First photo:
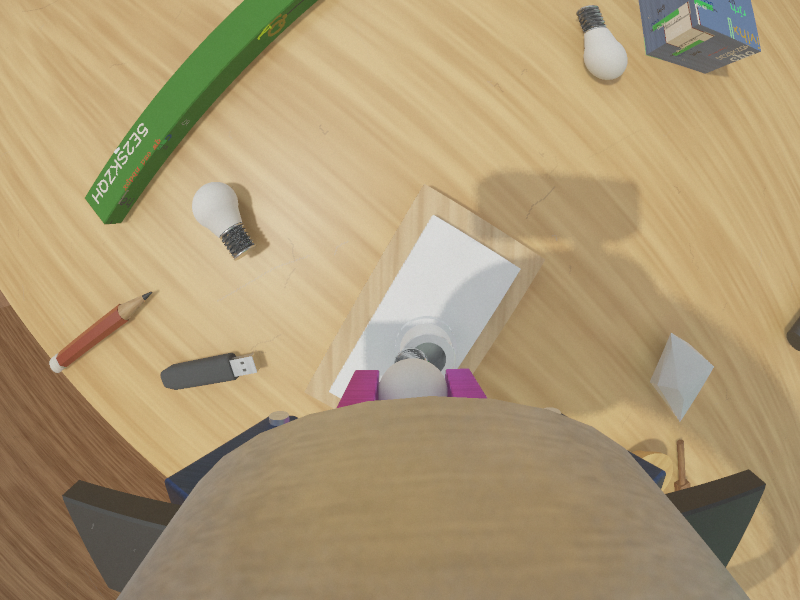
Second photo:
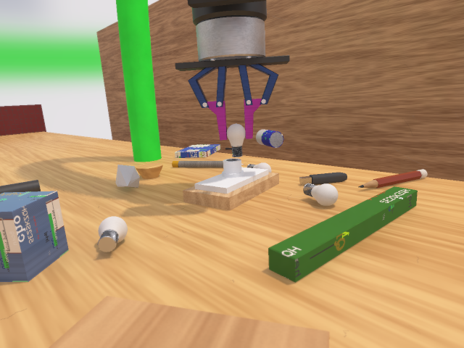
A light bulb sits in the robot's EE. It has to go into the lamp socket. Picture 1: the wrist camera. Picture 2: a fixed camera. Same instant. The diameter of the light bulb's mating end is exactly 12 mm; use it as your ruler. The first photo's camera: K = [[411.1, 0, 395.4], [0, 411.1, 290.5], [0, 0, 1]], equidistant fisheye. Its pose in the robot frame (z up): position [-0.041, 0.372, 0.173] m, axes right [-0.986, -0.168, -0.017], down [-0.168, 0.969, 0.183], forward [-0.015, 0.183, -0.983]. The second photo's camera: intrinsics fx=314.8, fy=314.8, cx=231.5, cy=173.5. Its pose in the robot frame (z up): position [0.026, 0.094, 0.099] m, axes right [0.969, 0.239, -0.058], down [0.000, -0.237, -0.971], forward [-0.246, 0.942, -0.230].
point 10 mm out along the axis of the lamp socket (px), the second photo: (231, 150)
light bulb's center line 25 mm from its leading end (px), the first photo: (412, 393)
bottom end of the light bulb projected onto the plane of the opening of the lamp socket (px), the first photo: (411, 359)
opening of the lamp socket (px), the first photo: (427, 359)
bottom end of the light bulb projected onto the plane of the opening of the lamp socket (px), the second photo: (237, 159)

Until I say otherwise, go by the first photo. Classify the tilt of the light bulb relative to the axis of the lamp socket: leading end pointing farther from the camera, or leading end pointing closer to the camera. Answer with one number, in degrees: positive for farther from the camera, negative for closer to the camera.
0
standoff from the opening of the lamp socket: 4 mm

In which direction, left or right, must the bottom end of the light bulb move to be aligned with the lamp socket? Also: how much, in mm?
right, 6 mm

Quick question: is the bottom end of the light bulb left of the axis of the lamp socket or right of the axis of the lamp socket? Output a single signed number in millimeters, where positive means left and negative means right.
6
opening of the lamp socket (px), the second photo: (232, 160)
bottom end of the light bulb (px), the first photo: (411, 363)
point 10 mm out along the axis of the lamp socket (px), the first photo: (429, 370)
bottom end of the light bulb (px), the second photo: (237, 156)
